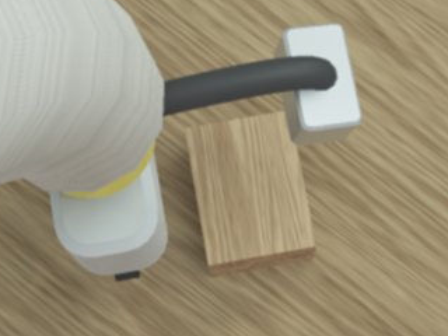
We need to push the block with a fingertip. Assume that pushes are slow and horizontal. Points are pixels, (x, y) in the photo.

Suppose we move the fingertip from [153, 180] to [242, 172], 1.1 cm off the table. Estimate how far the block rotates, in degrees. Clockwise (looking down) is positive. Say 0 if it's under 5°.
18
